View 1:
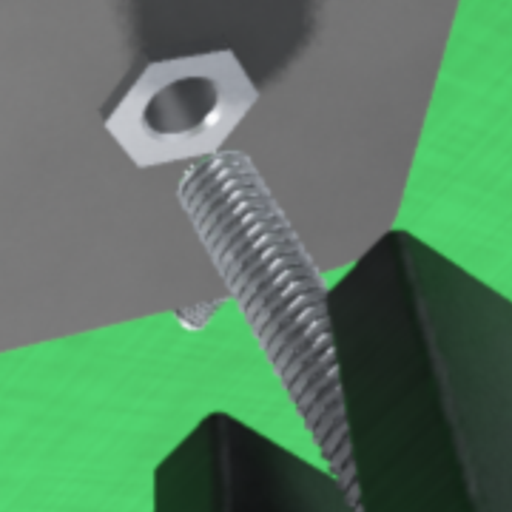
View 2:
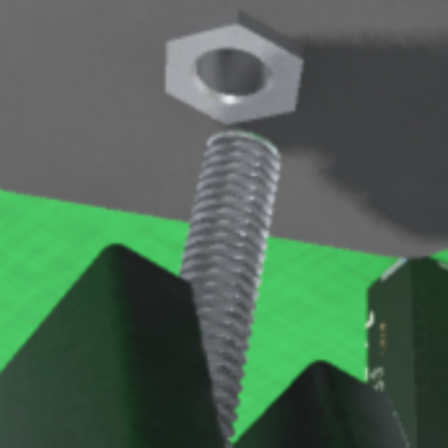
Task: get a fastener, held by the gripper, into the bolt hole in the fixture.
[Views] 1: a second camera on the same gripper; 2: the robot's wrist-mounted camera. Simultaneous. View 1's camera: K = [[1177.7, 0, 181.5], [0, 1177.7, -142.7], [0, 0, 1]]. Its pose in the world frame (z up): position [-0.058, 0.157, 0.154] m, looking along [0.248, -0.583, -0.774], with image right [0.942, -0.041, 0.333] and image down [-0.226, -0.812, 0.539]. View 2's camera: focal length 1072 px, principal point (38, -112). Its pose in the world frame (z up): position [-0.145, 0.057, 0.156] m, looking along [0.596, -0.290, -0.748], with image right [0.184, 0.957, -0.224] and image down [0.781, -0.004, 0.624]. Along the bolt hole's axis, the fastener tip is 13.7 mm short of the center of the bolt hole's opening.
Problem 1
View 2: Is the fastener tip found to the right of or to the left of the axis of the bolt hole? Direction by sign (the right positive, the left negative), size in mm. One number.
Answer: 2.7

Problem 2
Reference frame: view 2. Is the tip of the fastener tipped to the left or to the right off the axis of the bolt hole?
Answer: right

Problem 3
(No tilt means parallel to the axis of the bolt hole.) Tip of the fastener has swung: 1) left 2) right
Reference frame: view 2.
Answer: 2

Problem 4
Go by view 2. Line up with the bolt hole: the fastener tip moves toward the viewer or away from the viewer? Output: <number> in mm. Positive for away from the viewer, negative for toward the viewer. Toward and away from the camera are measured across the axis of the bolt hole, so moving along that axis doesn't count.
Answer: 1.5

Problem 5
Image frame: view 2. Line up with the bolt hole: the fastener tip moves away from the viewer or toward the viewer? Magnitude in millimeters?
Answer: 1.5 mm away

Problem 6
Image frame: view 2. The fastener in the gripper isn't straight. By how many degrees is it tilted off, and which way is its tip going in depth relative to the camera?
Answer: 6.8°, tip toward the camera

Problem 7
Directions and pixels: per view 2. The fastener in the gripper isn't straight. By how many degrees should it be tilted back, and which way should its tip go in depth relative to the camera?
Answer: 6.8°, tip away from the camera
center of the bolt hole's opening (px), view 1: (183, 109)
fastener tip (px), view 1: (211, 175)
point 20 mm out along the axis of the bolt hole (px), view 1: (239, 228)
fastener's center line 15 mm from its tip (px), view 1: (272, 277)
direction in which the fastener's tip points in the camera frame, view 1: [-0.43, -0.58, 0.69]
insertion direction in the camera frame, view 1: [-0.33, -0.54, 0.77]
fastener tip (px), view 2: (243, 149)
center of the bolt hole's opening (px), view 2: (231, 76)
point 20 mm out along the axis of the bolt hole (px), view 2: (217, 193)
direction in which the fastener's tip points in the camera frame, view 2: [0.29, -0.70, 0.65]
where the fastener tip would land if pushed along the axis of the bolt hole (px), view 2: (251, 72)
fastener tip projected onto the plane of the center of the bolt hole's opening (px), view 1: (174, 96)

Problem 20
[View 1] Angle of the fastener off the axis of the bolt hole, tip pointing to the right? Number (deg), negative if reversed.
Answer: -4.6

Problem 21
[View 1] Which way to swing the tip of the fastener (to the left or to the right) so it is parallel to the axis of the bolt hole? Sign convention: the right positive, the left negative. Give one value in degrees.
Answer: 4.6
